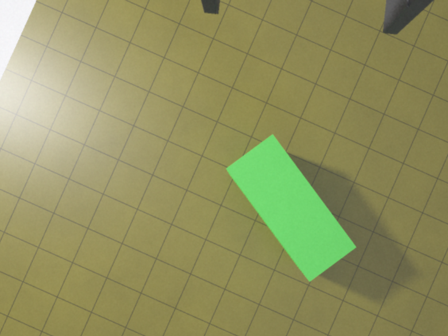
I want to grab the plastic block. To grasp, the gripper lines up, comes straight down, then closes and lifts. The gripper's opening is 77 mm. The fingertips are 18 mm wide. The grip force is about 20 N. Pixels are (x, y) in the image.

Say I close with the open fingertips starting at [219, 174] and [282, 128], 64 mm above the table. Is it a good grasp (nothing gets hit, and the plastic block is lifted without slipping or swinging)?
No.
